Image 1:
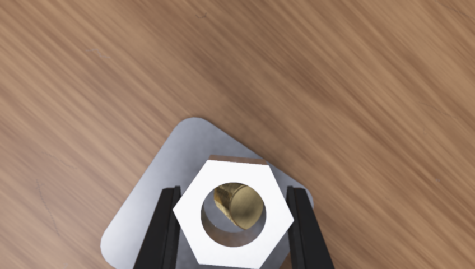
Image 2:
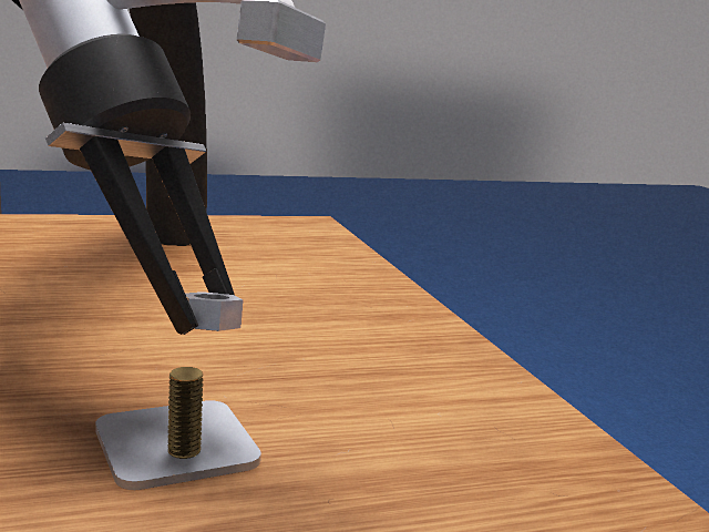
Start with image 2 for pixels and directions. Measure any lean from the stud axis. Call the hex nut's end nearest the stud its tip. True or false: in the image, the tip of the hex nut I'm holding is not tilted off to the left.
False
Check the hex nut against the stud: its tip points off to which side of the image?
Left
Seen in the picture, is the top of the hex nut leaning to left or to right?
right
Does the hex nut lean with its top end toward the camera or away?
away
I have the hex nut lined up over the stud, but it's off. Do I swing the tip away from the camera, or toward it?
Away from the camera.
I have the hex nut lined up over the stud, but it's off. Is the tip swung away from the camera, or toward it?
Toward the camera.
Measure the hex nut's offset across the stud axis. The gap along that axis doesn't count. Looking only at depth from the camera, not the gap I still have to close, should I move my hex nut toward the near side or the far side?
Toward the near side.
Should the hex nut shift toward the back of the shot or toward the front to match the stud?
Toward the front
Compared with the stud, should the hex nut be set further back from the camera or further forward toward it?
Further forward
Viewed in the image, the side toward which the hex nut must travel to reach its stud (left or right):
Left
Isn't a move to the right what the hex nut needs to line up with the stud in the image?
No
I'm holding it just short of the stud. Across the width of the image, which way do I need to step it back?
To the left.
